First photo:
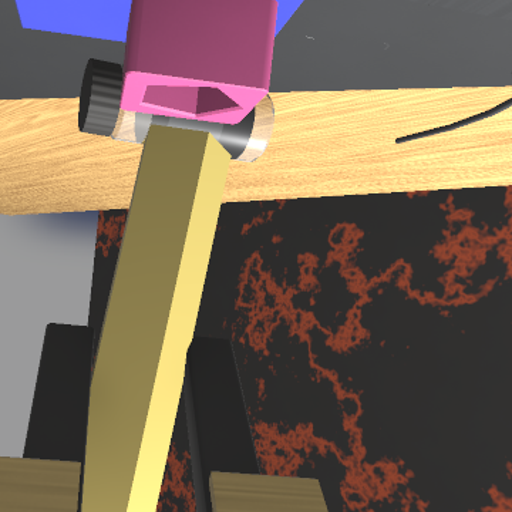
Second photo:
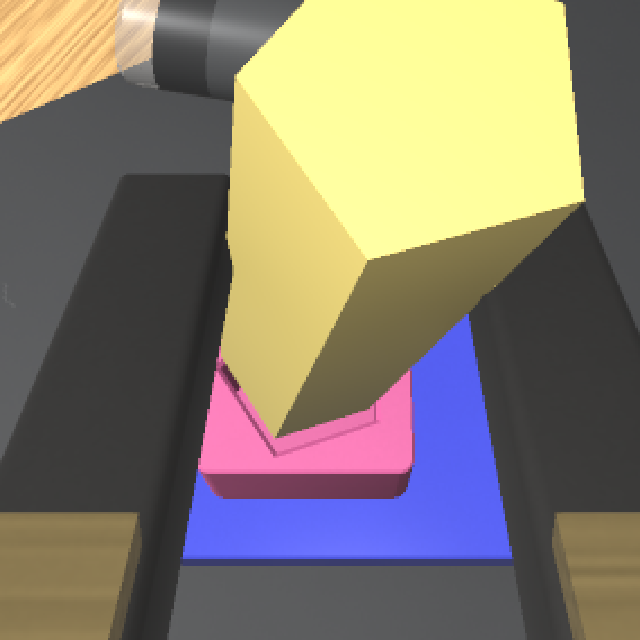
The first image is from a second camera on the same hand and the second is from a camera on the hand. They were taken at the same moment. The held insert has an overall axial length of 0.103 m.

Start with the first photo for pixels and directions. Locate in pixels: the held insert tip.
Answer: (184, 143)

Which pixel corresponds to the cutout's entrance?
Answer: (187, 101)

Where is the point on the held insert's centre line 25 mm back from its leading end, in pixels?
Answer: (166, 228)

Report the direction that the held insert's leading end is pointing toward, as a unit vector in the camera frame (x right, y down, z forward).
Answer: [0.21, -0.97, 0.09]

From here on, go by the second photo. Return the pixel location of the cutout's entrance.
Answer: (306, 367)

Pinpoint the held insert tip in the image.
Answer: (302, 358)

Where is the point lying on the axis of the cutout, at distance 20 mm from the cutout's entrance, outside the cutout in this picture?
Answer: (302, 331)

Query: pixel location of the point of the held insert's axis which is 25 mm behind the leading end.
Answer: (317, 325)

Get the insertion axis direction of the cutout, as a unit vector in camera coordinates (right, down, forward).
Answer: [0.00, 0.53, 0.85]

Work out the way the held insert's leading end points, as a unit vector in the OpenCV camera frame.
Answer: [-0.13, 0.43, 0.89]

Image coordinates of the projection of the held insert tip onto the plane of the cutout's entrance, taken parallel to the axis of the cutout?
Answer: (305, 379)

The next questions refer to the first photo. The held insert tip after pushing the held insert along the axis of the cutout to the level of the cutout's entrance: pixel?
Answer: (189, 99)

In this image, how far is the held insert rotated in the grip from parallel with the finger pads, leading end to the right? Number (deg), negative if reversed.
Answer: 7

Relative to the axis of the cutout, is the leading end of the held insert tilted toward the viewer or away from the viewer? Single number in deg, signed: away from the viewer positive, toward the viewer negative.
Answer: 7

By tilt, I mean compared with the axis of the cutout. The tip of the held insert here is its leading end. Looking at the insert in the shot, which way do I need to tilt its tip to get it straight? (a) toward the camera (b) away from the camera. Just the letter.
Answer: a

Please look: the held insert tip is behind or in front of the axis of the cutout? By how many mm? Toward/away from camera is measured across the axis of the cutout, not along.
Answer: 2 mm in front

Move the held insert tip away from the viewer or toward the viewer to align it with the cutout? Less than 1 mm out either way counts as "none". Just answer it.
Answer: away

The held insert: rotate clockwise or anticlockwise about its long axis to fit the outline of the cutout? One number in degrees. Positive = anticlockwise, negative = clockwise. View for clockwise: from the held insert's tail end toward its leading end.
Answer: 0

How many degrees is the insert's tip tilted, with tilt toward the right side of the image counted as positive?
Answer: 6°

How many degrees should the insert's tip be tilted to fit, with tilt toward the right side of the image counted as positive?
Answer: -6°
